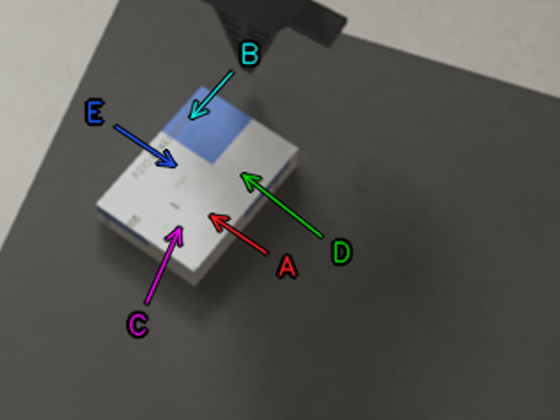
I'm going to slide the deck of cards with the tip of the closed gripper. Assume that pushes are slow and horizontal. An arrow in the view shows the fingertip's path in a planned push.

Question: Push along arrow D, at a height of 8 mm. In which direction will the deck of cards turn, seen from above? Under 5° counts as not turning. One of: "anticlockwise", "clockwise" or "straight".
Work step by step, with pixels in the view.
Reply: The push goes from [321, 236] to [244, 175].
In the view, it goes mostly left.
The center of mass is at [198, 184].
The push's line passes above the center of mass.
Pushing left, above the center of mass, turns it counterclockwise.
Answer: anticlockwise
